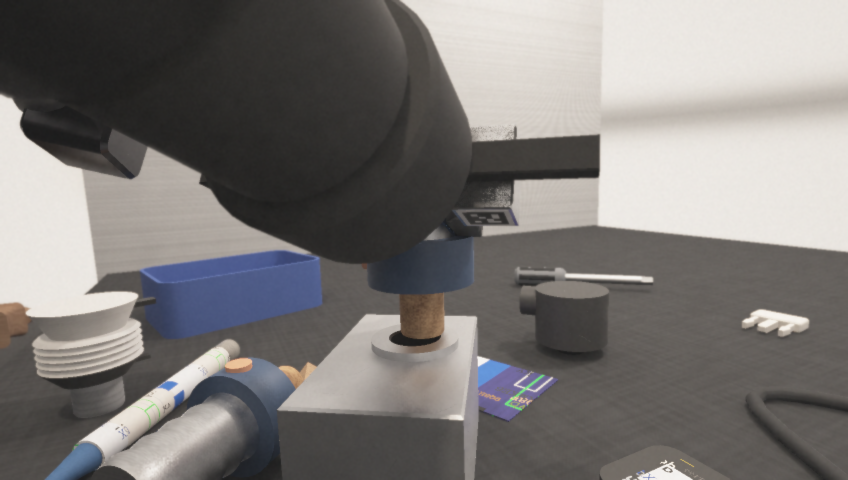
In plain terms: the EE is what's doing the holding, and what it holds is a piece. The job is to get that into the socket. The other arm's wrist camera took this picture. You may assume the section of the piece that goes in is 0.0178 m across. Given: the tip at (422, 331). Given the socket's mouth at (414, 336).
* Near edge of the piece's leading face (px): (423, 338)
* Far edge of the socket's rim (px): (414, 328)
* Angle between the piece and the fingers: 67.2°
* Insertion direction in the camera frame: [0.03, 0.99, 0.14]
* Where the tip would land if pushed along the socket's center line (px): (422, 331)

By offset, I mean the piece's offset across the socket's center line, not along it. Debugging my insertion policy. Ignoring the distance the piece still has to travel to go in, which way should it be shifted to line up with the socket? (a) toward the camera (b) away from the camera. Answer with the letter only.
a

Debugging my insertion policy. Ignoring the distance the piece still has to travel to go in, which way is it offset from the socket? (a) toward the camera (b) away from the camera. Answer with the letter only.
b

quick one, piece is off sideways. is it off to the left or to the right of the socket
to the right
